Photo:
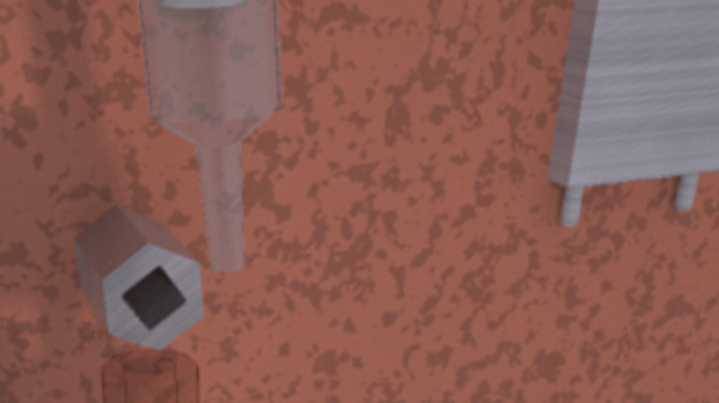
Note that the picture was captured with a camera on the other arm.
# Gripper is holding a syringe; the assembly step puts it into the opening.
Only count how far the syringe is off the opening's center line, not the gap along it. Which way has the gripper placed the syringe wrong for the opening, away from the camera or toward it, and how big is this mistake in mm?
Away from the camera, 1.9 mm.
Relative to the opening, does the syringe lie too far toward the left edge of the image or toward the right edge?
It lies too far toward the right edge.
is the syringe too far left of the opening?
no
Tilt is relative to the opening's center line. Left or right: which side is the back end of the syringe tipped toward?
Left
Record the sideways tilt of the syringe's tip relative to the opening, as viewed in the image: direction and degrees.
Right, 4°
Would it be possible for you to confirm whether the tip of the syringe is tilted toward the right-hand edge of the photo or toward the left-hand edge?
It is tilted toward the right-hand edge.
